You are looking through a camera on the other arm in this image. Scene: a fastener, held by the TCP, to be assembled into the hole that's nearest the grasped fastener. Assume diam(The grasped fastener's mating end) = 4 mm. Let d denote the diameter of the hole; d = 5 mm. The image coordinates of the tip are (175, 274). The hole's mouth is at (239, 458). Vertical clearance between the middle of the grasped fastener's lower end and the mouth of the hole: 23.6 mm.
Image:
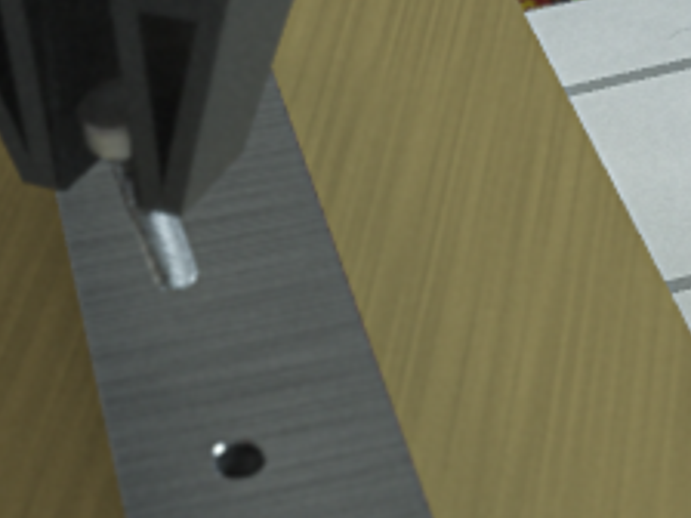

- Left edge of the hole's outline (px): (214, 462)
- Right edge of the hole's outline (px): (264, 454)
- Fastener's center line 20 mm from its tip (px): (122, 127)
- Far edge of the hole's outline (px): (236, 440)
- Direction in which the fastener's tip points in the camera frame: [0.11, 0.52, 0.85]
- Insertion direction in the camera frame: [0.03, 0.67, 0.74]
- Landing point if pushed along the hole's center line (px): (205, 451)
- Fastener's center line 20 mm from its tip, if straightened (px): (145, 94)
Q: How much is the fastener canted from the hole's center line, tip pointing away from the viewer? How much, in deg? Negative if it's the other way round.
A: 10
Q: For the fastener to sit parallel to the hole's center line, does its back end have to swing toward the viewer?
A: No
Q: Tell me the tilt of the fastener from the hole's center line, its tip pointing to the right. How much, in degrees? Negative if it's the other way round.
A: 6
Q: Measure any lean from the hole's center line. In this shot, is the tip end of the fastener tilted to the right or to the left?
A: It's tilted to the right.
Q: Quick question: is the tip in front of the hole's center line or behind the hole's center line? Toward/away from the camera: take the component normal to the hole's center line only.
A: Behind
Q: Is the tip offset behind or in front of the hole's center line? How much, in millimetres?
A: Behind, 1.7 mm
